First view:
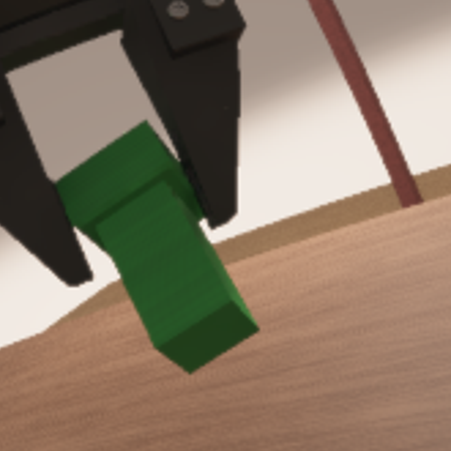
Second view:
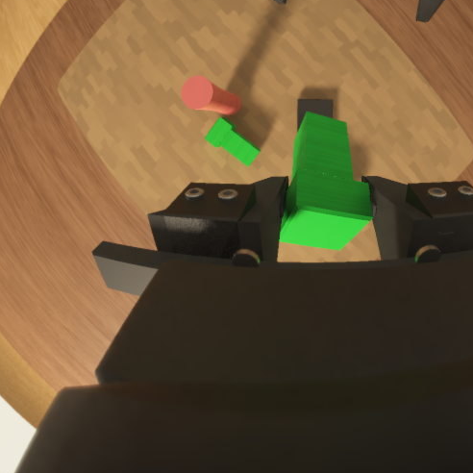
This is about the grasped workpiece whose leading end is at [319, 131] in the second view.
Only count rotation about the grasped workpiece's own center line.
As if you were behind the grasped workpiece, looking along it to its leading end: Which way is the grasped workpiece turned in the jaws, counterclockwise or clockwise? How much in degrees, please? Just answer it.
clockwise, 19°

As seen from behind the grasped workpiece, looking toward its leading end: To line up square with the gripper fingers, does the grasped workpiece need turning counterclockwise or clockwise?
counterclockwise

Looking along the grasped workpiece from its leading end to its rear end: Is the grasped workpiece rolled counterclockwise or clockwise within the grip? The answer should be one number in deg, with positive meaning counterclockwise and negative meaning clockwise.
+19

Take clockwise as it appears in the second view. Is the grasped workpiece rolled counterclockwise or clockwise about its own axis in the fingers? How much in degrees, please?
clockwise, 19°
